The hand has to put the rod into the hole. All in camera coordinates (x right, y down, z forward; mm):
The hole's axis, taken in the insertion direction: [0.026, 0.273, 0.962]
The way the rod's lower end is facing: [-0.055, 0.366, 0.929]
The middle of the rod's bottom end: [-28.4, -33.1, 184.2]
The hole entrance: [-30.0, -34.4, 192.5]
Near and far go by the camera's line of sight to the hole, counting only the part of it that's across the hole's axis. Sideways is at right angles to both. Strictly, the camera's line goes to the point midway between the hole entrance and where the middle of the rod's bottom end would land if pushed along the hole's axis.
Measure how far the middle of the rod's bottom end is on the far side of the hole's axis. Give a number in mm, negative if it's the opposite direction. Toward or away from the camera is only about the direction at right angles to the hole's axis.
-4

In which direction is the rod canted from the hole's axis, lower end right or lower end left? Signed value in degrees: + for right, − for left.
-6

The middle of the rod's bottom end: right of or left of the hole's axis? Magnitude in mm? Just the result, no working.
0 mm

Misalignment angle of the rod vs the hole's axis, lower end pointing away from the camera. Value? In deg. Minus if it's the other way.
-4
